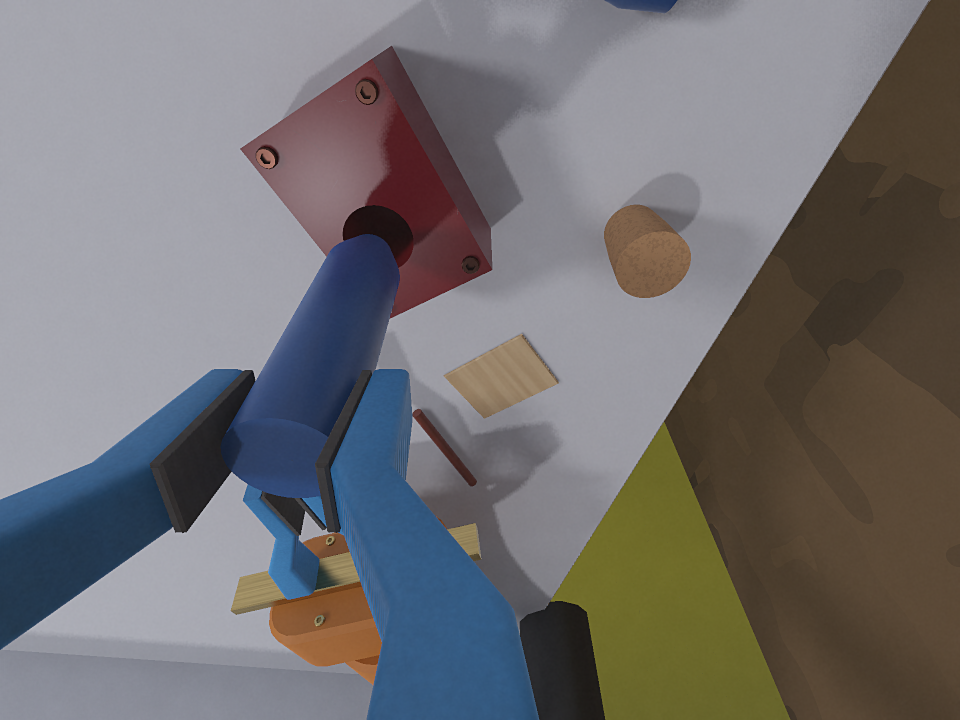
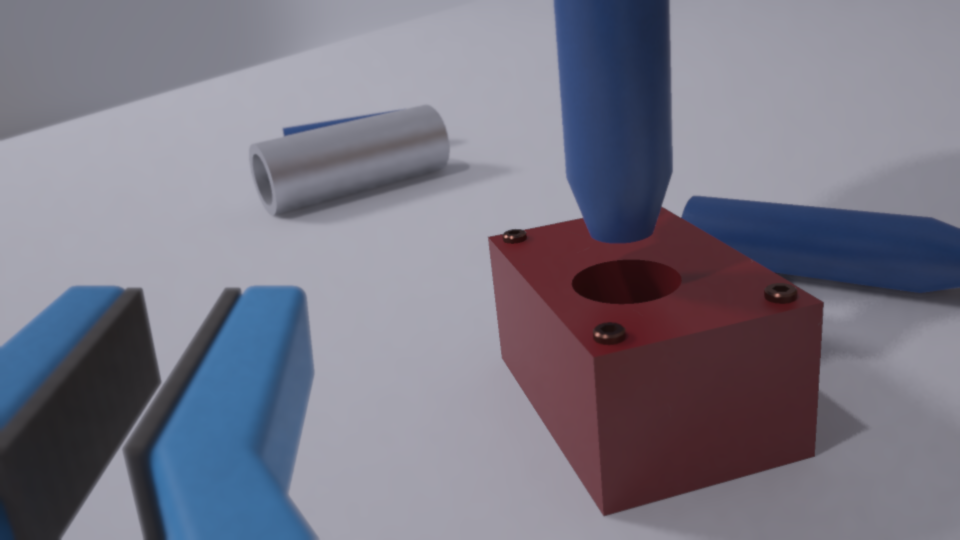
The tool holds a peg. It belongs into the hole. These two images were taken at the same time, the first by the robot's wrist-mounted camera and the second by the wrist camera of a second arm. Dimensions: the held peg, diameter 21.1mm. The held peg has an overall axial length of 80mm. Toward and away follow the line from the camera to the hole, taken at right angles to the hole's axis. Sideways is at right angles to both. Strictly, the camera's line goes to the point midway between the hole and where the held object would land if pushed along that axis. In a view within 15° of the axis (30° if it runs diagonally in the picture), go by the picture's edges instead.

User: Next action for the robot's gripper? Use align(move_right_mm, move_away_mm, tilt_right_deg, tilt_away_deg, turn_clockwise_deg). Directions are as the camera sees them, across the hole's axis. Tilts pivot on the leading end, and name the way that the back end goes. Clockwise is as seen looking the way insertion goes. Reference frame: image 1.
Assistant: align(0.5, 0.0, 0, 0, 0)
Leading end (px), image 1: (370, 254)
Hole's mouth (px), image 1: (378, 239)
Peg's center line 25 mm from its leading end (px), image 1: (353, 296)
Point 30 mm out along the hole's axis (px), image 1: (359, 286)
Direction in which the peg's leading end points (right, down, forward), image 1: [0.00, -0.62, 0.78]
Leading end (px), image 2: (621, 232)
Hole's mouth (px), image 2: (625, 280)
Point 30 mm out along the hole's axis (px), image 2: (619, 141)
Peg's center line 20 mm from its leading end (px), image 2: (617, 137)
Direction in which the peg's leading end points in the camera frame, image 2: [0.11, 0.92, 0.38]
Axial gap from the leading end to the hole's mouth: 10.8 mm
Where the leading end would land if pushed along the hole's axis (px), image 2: (623, 280)
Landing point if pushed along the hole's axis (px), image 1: (376, 239)

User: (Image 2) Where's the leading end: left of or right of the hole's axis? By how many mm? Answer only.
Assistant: 0.4 mm left
